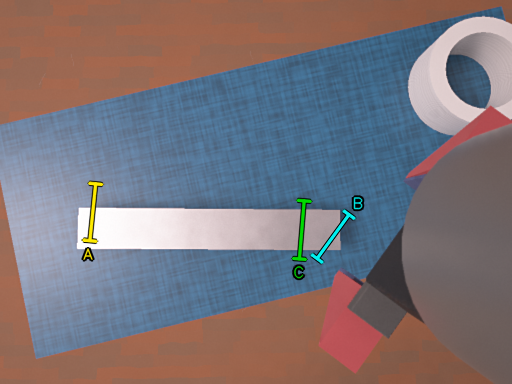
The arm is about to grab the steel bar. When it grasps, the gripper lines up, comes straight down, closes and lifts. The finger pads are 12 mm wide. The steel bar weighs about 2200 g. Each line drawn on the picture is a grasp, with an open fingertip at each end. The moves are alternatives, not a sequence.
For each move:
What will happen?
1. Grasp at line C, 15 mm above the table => It swings in the fingers, since they grip too far from its center of mass.
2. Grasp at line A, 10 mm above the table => A finger hits the steel bar on the way in.
